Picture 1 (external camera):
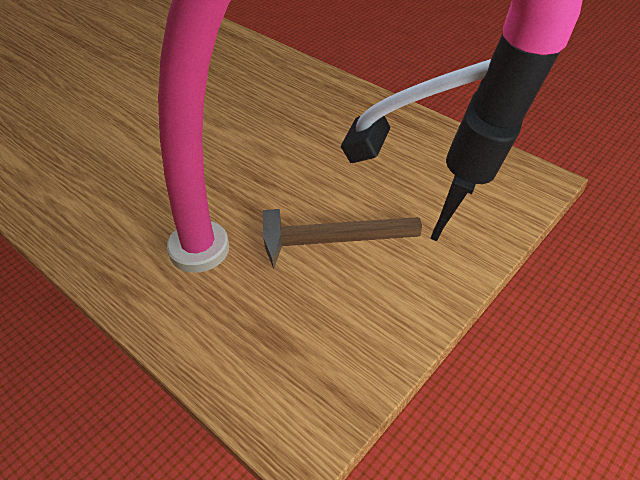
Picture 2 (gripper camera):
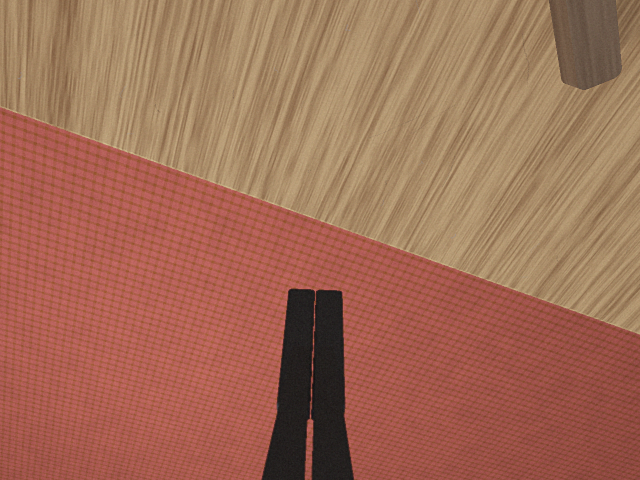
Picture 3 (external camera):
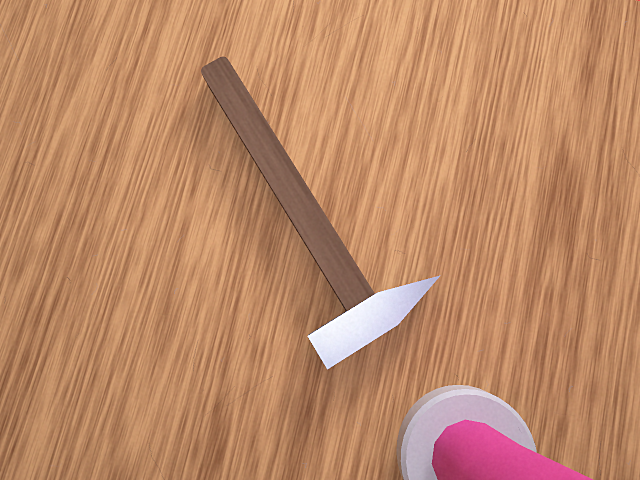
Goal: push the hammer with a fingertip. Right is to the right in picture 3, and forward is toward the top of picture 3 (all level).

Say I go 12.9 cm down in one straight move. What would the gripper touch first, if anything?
Nothing
